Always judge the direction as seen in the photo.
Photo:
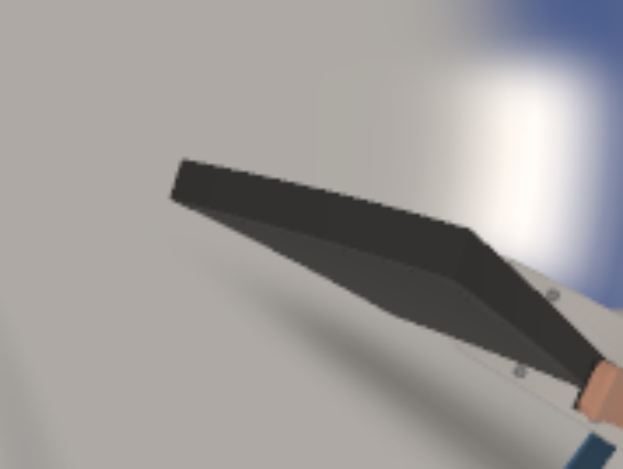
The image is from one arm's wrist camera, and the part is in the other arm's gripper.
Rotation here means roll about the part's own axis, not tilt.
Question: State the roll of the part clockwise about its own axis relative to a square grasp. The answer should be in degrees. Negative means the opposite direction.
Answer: -8

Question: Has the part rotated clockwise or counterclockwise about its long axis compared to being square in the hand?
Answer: Counterclockwise

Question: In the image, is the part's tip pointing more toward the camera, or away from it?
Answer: Toward
